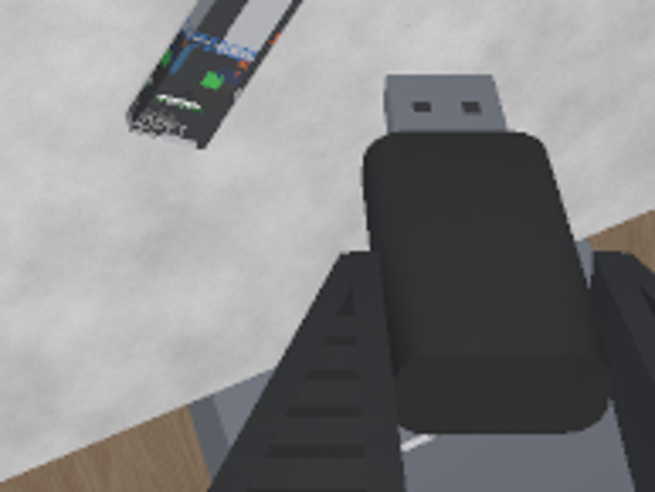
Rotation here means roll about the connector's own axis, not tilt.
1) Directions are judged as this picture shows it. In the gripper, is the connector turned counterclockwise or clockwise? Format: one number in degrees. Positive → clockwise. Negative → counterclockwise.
2
